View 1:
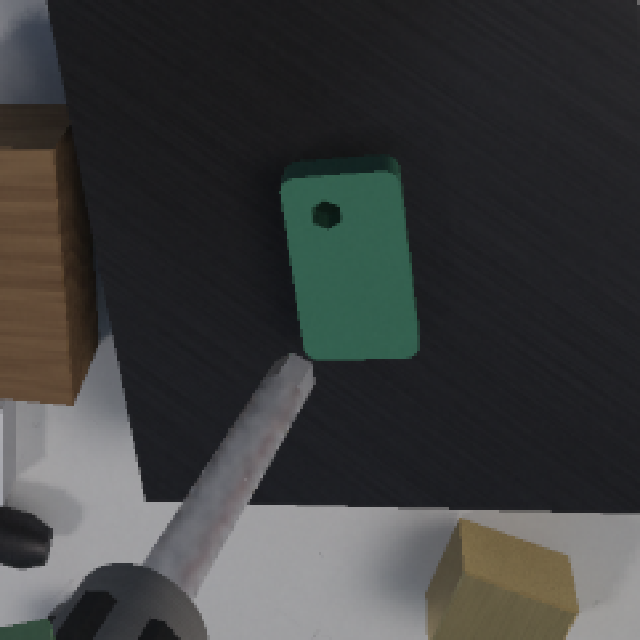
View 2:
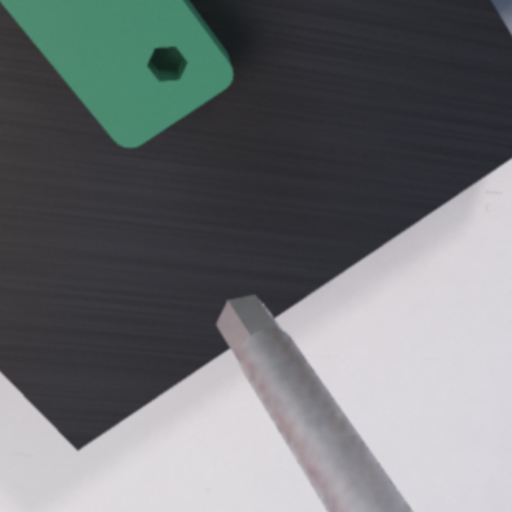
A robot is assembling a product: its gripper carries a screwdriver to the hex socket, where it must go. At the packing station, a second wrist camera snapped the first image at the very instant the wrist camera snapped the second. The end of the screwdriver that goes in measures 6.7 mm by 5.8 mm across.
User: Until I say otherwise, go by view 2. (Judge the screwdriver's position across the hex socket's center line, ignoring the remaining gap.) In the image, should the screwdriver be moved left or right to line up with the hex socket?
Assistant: Left

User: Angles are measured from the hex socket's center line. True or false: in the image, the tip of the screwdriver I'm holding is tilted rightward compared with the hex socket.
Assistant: False

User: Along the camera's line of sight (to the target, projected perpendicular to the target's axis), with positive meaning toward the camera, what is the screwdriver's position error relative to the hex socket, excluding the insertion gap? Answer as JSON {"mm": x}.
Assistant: {"mm": -11}

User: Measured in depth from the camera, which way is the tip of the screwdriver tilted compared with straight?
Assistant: Toward the camera

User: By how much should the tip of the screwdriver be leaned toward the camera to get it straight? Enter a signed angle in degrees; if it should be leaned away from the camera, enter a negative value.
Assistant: -3.4°
